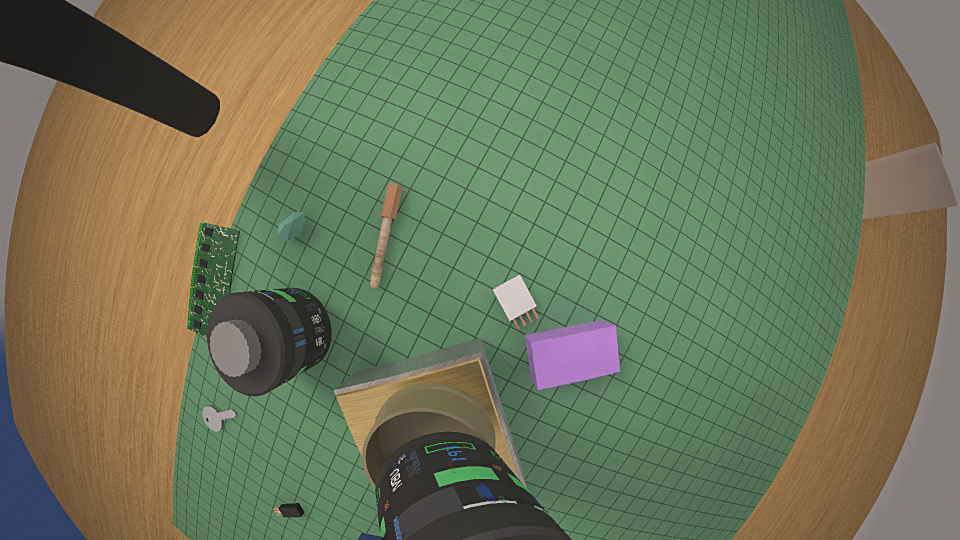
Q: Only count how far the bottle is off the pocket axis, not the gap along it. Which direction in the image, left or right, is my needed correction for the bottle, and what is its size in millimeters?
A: Left, 9 mm
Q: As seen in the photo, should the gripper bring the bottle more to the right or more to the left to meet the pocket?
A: It should bring it more to the left.
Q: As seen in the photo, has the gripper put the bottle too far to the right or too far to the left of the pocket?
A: It has put it too far to the right.
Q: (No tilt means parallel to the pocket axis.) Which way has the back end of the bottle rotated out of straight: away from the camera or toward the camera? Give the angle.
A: Toward the camera, 4°
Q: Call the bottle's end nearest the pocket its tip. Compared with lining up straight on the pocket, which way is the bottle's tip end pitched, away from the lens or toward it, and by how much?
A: Away from the lens, 4°
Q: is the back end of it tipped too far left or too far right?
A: right
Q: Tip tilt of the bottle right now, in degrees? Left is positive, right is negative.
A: +17°
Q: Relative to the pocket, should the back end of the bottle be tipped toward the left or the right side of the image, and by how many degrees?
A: Toward the left side, 17 degrees
